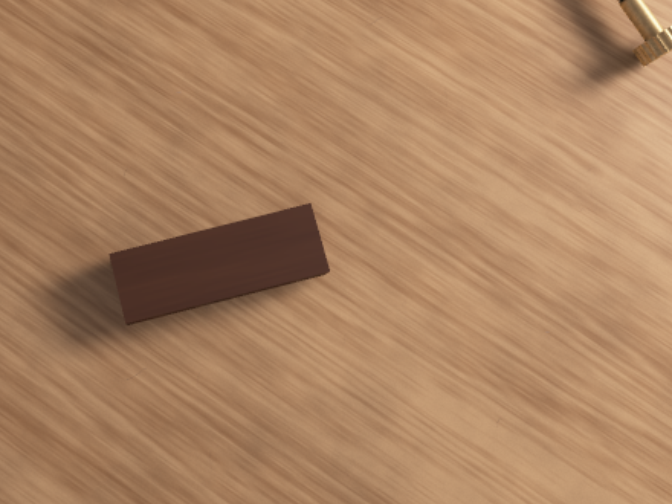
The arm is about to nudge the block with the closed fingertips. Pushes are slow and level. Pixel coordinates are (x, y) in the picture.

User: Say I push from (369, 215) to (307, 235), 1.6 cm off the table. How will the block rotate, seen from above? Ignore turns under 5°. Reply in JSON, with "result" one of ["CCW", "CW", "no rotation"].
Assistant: {"result": "no rotation"}
